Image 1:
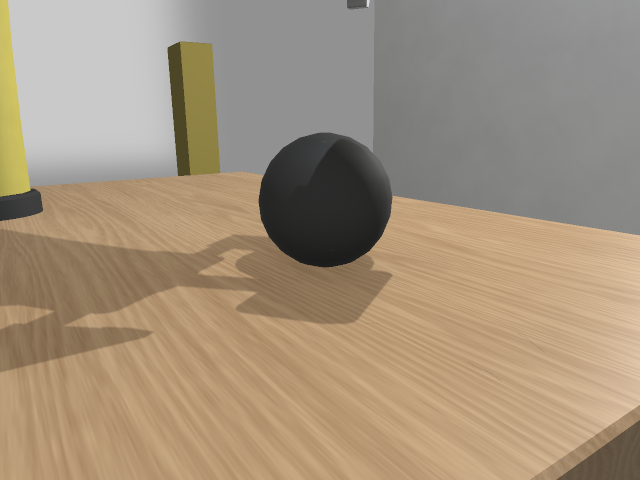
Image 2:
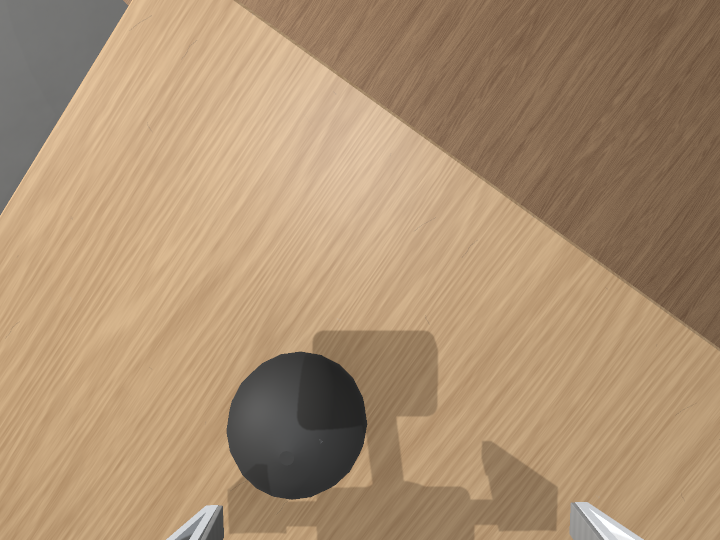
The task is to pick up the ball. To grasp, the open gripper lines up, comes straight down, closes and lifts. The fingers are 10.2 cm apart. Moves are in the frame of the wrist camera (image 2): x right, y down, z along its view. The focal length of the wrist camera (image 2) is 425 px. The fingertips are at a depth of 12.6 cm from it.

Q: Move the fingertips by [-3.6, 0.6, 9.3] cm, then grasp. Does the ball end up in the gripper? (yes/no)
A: yes
